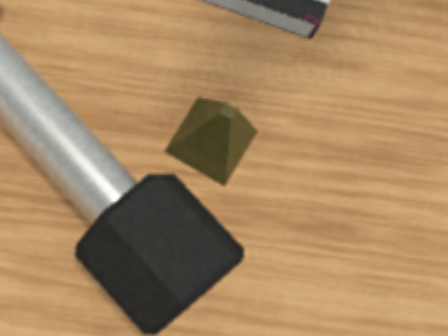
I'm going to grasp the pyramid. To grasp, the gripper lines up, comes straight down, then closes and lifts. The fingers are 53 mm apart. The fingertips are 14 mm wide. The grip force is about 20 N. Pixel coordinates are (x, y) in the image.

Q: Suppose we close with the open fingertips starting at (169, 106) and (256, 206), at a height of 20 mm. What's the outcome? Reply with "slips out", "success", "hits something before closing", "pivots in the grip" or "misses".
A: slips out
